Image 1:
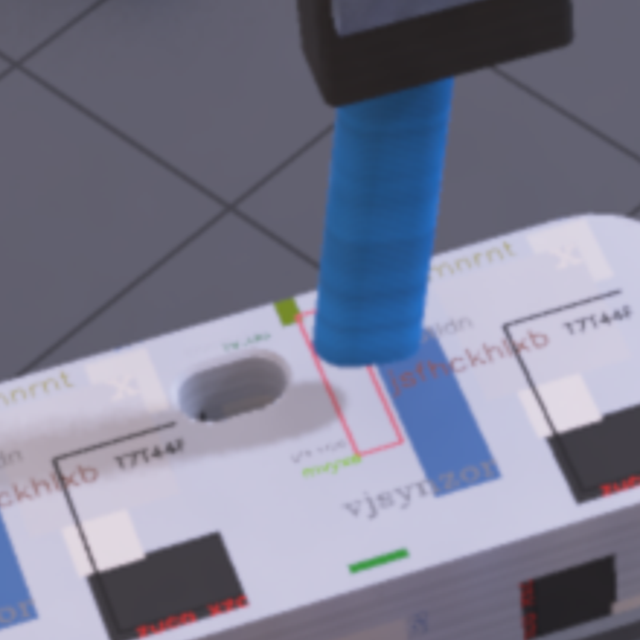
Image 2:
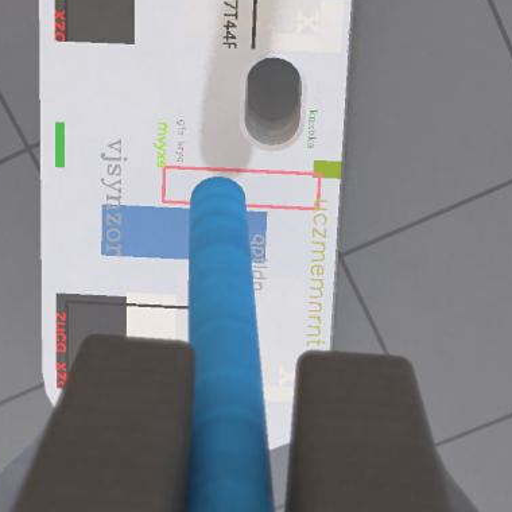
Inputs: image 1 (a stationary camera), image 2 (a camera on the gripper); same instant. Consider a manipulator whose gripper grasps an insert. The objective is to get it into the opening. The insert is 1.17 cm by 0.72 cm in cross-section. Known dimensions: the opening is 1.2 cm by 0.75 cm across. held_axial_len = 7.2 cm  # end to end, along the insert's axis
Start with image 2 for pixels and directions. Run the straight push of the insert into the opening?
Not yet. Swing the insert's back end 4.2° left and 11.2° up in the image, pivoting on its leading end. Shift the insert 7.0 mm right and 13.3 mm up in the image. Then slide it straight in.
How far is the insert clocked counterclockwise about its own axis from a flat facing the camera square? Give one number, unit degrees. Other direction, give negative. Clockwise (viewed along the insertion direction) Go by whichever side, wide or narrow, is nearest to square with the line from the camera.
-4.9
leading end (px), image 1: [366, 346]
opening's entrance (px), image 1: [231, 385]
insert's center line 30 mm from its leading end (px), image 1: [391, 122]
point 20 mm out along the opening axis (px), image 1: [213, 258]
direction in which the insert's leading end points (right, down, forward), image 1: [-0.10, 0.78, 0.62]
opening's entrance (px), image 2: [272, 102]
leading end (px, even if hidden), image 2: [217, 214]
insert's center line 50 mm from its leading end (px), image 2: [228, 495]
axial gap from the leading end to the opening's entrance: 7.5 mm
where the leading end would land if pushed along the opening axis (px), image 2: [220, 197]
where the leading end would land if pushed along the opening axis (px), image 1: [371, 392]
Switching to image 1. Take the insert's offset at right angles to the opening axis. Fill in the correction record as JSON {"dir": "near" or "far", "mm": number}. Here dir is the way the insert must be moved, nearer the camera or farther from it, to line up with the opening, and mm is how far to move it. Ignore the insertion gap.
{"dir": "far", "mm": 3.5}
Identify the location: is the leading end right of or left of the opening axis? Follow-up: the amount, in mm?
right, 14.6 mm
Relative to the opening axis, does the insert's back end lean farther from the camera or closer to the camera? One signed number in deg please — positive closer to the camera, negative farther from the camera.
-7.0
